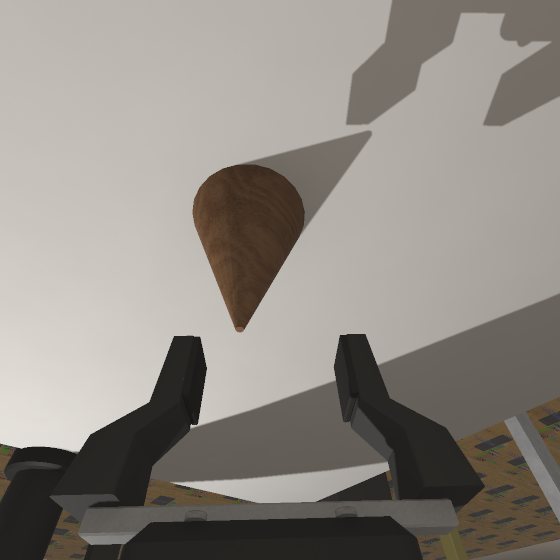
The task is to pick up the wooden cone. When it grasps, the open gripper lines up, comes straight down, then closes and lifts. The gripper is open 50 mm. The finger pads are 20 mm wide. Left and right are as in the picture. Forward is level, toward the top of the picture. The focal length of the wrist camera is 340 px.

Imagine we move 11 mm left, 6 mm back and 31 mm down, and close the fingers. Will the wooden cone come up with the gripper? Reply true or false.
true
